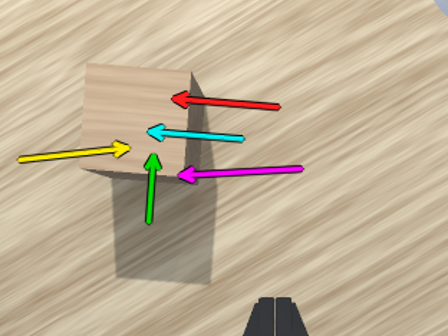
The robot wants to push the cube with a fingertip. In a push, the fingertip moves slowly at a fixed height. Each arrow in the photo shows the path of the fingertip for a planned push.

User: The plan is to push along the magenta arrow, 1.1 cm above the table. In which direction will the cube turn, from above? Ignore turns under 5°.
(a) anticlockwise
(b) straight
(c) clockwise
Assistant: c
